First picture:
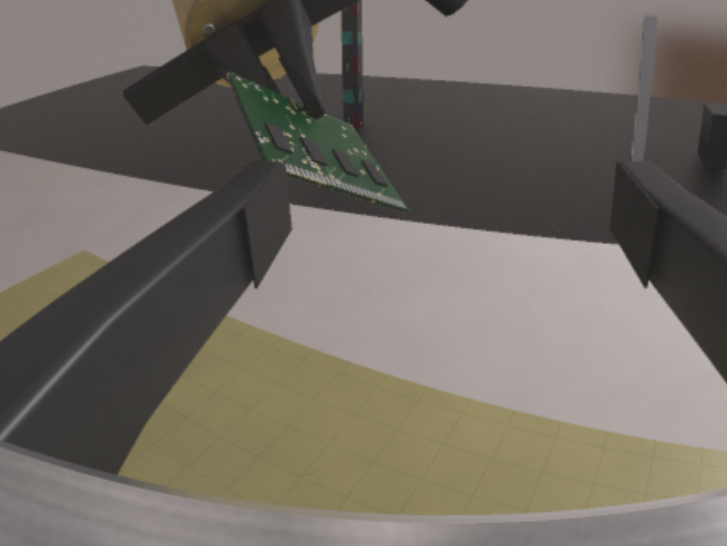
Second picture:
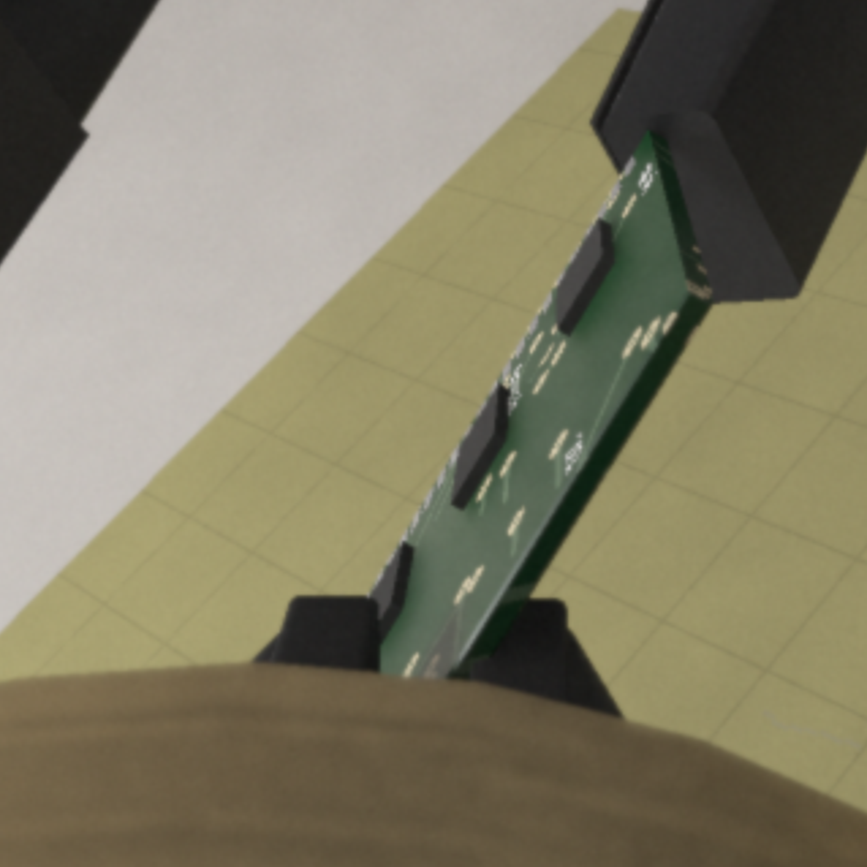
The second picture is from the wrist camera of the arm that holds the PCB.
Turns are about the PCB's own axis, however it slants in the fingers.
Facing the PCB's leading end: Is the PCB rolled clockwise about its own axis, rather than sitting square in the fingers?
no
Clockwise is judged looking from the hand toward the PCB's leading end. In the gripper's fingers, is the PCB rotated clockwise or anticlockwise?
clockwise
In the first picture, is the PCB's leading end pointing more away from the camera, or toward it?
toward
